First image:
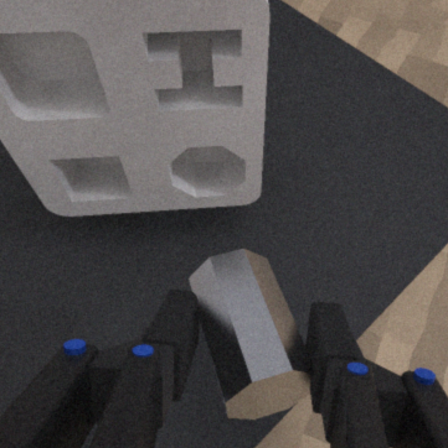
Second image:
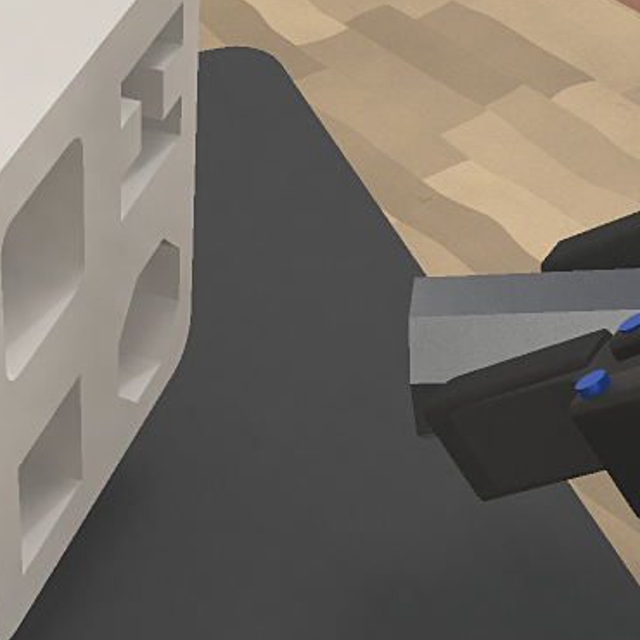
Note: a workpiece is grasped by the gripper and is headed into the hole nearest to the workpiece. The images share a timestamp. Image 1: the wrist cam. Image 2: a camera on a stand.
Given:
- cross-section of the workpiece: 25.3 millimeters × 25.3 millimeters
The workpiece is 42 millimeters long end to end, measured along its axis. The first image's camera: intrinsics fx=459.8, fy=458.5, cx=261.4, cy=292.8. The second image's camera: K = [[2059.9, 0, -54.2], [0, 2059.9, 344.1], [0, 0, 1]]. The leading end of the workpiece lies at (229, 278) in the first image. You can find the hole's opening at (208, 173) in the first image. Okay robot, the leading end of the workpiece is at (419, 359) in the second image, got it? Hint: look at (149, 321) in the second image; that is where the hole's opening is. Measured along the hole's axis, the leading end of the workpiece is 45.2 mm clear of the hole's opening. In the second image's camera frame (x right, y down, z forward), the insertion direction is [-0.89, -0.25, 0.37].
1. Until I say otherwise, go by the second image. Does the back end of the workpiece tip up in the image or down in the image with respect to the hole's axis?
up
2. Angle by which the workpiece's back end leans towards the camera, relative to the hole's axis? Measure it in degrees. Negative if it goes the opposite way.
-1.8
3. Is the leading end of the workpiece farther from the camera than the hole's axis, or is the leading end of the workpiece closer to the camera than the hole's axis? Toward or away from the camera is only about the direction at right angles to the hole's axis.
farther
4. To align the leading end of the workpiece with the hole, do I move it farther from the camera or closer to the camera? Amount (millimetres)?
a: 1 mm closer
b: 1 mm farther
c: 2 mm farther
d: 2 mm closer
d
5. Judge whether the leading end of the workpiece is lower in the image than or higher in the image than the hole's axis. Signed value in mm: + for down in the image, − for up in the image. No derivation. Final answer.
-5
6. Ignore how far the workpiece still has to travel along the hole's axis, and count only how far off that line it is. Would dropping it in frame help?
Yes
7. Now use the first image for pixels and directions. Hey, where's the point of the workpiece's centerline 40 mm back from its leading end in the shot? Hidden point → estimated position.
(269, 389)
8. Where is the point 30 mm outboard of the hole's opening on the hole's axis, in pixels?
(212, 243)
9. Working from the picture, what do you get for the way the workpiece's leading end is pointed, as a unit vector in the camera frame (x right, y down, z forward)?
[-0.31, -0.77, 0.56]
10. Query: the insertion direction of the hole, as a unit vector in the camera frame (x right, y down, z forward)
[-0.10, -0.90, 0.42]
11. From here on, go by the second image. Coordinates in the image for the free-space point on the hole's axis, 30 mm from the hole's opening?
(319, 366)
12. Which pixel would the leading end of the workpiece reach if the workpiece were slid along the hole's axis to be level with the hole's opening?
(160, 292)
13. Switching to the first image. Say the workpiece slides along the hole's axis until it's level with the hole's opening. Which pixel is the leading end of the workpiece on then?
(220, 167)
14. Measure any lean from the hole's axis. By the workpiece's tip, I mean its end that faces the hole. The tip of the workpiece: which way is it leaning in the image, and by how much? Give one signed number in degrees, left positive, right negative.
11.8°
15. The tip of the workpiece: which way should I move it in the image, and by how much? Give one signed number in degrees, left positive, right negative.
-11.8°
